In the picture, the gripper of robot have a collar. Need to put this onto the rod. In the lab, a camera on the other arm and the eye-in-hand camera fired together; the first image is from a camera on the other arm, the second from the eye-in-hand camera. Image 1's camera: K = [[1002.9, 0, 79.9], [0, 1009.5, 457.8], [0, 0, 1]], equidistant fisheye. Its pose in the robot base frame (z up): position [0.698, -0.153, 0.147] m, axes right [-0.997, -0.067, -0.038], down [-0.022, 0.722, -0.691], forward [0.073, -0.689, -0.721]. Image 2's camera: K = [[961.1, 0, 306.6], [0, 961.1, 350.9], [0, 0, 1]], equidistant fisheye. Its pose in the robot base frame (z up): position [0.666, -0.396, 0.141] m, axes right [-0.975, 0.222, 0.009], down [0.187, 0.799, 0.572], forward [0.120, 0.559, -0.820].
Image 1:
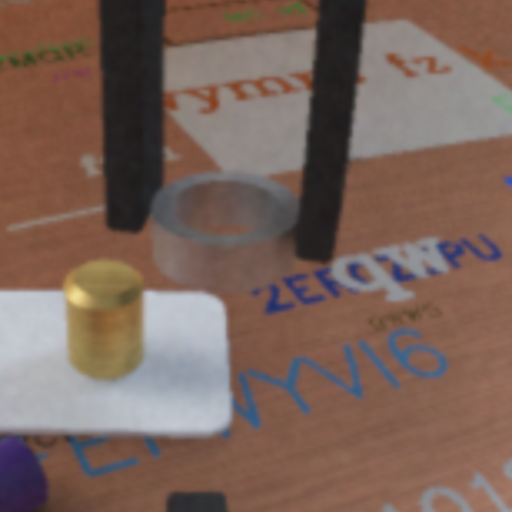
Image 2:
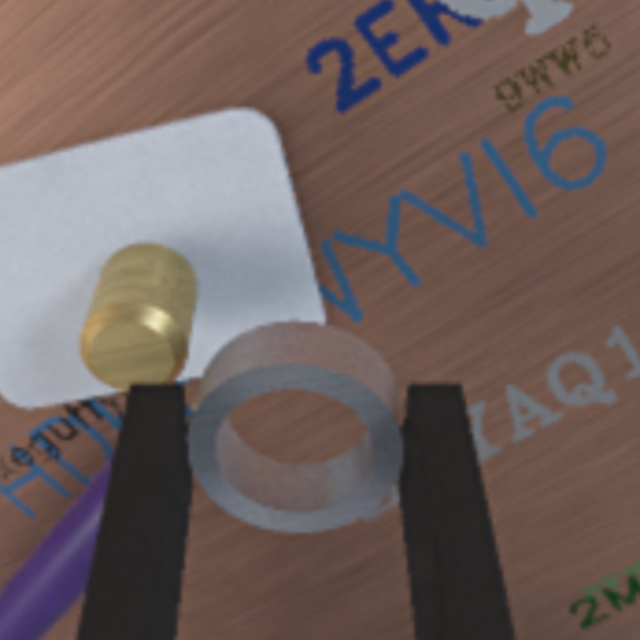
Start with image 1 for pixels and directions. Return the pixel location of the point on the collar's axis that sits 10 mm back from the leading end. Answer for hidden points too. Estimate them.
[225, 207]
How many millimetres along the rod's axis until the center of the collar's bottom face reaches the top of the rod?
11.2 mm
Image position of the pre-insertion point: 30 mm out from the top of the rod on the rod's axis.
[100, 149]
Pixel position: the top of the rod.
[103, 277]
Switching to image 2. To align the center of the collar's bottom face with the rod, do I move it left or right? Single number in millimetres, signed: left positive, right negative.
24.9
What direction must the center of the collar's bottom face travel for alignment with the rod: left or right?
Left
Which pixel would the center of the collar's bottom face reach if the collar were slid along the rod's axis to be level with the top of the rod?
[298, 360]
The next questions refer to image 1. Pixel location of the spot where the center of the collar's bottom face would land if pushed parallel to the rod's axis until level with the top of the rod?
[222, 298]
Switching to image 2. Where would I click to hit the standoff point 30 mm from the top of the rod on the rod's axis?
[99, 495]
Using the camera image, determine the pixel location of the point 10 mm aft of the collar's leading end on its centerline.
[294, 451]
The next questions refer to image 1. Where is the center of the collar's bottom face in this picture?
[225, 252]
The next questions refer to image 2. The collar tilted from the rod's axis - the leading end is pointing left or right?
Right
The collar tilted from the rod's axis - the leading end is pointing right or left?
Right
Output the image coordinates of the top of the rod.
[131, 357]
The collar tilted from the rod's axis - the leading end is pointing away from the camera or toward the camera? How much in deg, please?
Away, 1°
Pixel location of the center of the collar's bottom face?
[298, 406]
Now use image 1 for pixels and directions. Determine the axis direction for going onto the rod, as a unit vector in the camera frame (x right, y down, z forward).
[0.04, 0.69, 0.72]
